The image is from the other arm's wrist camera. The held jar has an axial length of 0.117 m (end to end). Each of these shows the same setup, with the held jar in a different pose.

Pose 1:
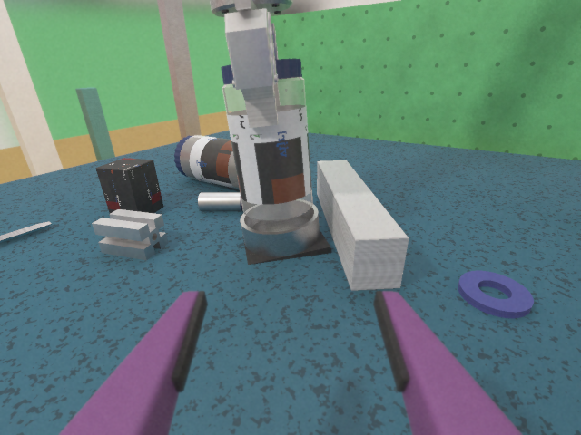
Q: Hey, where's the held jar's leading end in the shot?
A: (278, 207)
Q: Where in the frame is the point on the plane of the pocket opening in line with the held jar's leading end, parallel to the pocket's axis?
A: (279, 214)

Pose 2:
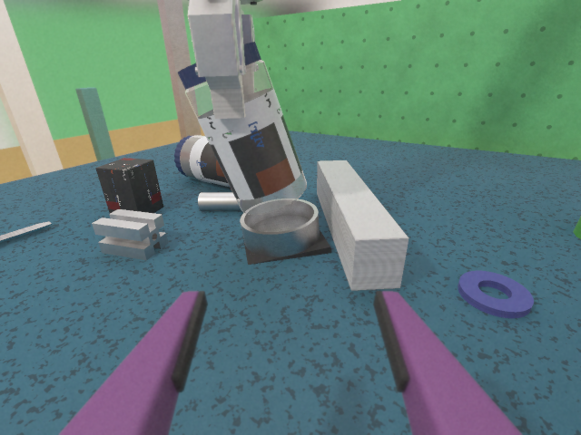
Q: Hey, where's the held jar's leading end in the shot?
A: (274, 196)
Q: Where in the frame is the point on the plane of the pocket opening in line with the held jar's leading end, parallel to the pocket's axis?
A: (276, 213)

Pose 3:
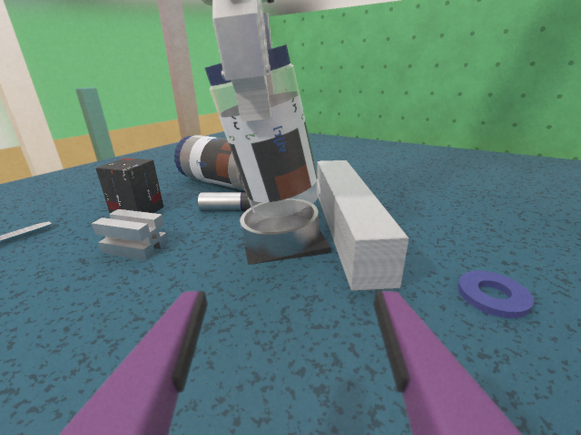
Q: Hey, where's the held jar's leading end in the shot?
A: (286, 199)
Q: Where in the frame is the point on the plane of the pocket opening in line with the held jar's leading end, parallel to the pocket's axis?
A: (287, 213)

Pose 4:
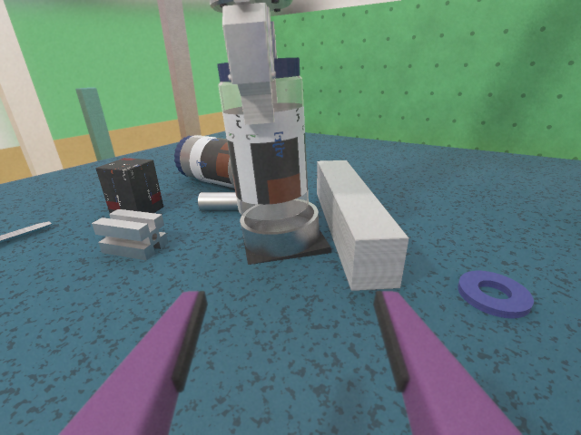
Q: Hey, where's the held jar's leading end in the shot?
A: (273, 206)
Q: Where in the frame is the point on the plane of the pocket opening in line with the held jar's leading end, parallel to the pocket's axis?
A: (275, 215)

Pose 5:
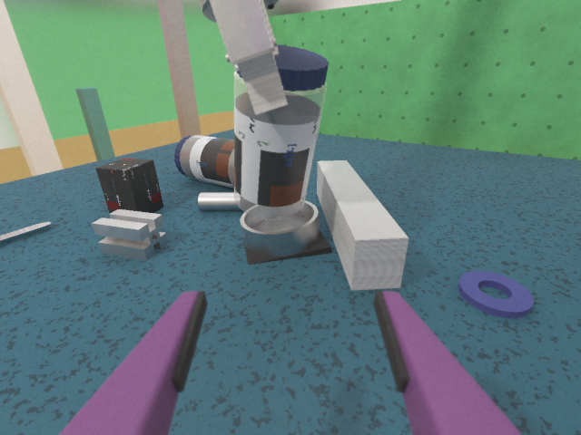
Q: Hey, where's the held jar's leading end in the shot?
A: (269, 198)
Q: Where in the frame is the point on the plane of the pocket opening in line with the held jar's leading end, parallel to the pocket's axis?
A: (272, 214)

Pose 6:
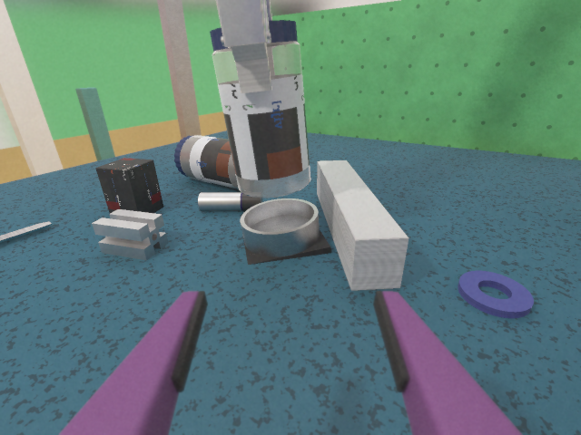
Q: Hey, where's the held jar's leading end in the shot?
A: (274, 184)
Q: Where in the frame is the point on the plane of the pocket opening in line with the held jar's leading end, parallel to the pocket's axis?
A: (279, 214)

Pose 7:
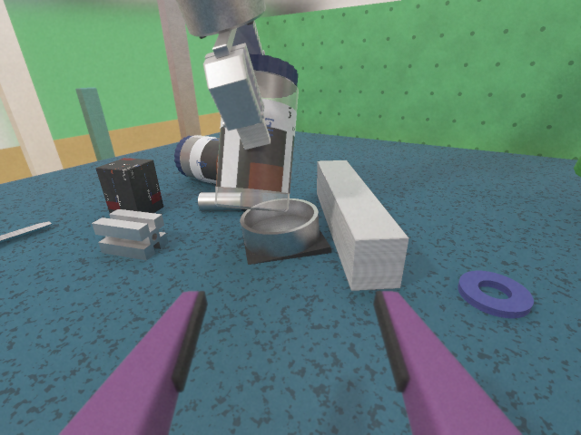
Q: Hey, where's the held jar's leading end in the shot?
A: (251, 208)
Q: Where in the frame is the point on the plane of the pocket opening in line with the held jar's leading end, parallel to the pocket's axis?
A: (254, 222)

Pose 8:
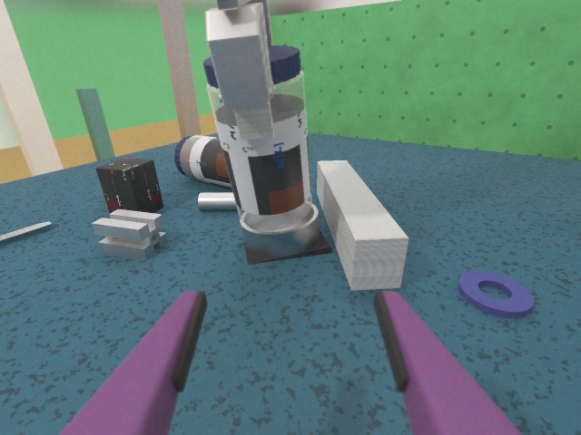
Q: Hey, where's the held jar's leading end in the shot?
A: (275, 207)
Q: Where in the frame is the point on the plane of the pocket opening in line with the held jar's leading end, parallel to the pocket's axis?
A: (277, 221)
